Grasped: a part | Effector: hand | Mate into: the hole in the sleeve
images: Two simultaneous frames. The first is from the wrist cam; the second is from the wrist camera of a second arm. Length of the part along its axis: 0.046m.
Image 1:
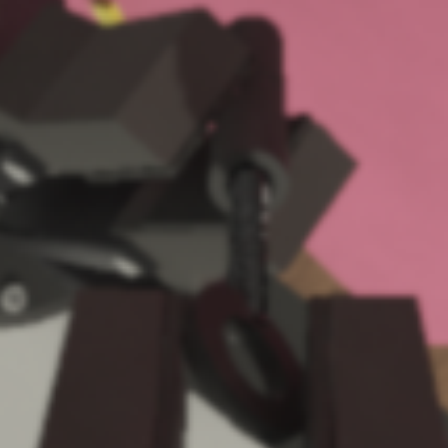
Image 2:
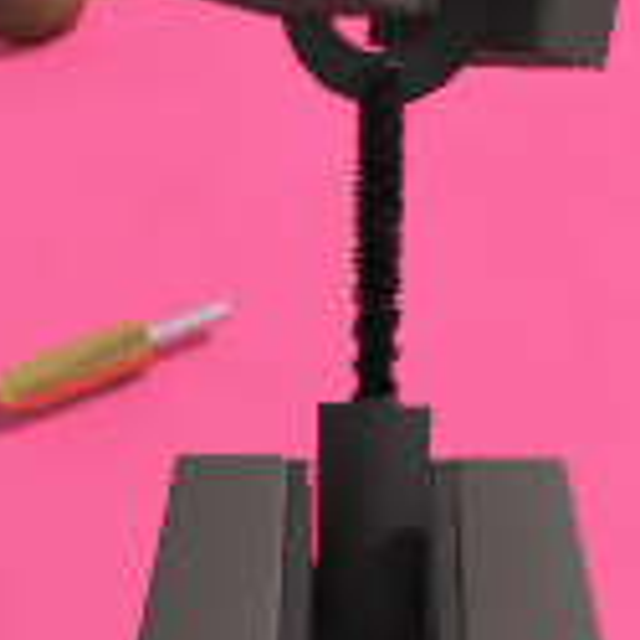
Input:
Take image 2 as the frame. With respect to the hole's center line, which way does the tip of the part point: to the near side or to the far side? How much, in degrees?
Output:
0°
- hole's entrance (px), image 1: [248, 184]
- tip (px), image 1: [248, 185]
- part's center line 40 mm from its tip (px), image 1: [245, 383]
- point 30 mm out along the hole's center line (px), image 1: [246, 324]
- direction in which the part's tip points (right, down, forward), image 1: [0.00, -0.58, 0.82]
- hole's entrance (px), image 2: [374, 404]
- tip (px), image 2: [374, 402]
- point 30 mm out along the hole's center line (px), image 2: [382, 73]
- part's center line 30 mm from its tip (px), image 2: [382, 72]
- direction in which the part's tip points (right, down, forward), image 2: [-0.02, 1.00, 0.00]
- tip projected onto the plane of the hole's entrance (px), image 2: [374, 404]
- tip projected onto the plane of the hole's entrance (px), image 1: [248, 184]
